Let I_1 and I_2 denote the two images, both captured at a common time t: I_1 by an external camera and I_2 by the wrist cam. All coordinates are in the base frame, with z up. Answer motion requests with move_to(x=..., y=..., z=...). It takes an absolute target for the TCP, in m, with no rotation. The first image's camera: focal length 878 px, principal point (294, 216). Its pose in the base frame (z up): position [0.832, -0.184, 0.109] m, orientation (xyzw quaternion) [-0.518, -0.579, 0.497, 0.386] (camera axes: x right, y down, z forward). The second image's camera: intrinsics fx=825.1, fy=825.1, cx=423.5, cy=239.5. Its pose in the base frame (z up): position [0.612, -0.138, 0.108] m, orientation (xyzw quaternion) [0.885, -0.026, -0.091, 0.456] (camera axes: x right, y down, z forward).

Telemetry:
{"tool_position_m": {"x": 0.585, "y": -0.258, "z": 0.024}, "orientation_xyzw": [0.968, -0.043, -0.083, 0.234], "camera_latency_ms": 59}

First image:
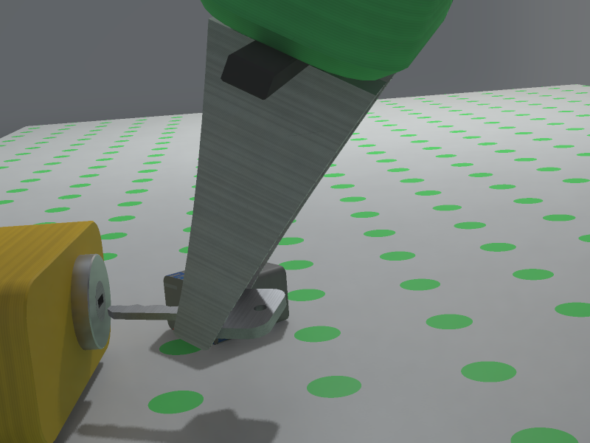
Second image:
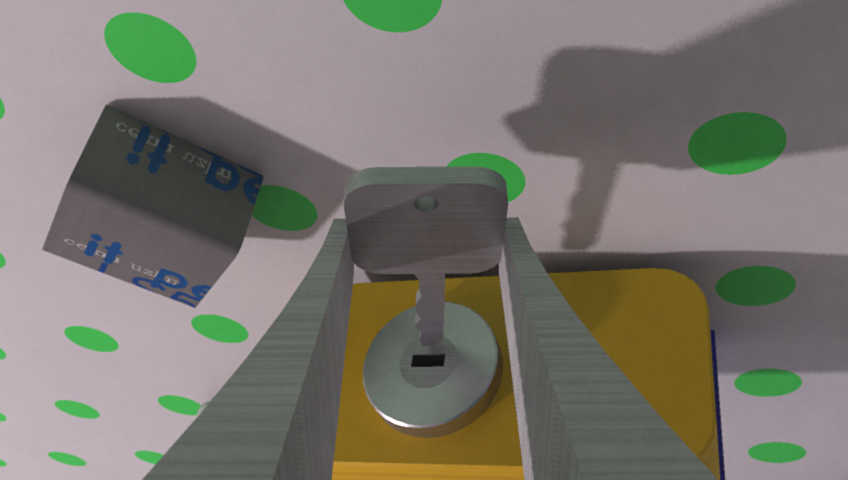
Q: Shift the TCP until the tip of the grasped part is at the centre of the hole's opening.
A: move_to(x=0.585, y=-0.260, z=0.027)
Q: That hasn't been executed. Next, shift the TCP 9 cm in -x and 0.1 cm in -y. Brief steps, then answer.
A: Now at {"x": 0.585, "y": -0.258, "z": 0.024}
Move by {"x": -0.090, "y": -0.001, "z": 0.000}
x: 0.585 - 0.090 = 0.495
y: -0.258 - 0.001 = -0.259
z: 0.024 + 0.000 = 0.024
=> move_to(x=0.495, y=-0.259, z=0.024)
